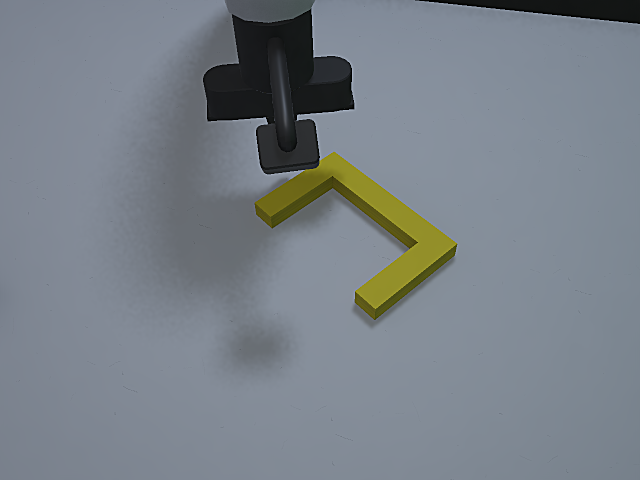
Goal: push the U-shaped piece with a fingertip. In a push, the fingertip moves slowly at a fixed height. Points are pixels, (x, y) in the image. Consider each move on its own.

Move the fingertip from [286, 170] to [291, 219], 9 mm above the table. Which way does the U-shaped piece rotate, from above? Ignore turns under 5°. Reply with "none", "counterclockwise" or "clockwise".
counterclockwise

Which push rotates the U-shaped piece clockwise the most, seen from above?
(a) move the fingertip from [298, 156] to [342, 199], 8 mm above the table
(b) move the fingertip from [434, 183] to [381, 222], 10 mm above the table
(b)

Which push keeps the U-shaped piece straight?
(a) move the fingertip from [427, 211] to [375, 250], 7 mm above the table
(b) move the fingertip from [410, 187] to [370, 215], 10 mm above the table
(b)
